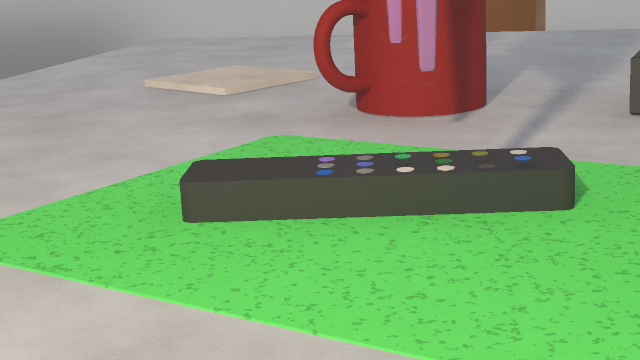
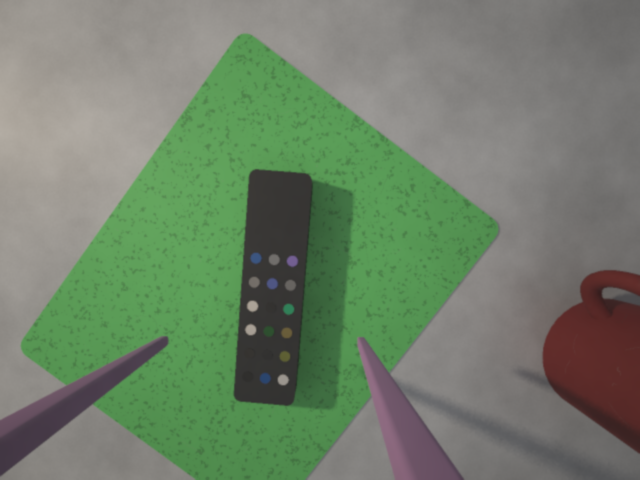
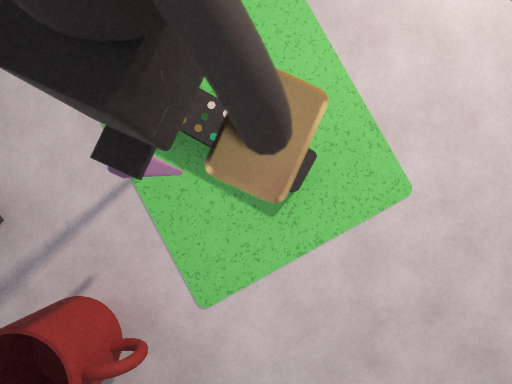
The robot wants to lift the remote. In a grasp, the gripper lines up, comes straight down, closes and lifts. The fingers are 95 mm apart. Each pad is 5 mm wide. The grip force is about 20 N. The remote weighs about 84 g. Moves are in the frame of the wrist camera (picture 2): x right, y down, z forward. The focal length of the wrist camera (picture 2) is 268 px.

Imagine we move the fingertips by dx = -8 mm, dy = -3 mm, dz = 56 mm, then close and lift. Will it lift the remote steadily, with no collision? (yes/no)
yes

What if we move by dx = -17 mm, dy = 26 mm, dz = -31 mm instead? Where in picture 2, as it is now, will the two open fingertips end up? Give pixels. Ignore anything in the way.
[78, 437] and [324, 439]

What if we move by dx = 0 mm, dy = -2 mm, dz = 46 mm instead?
[206, 312] and [347, 312]
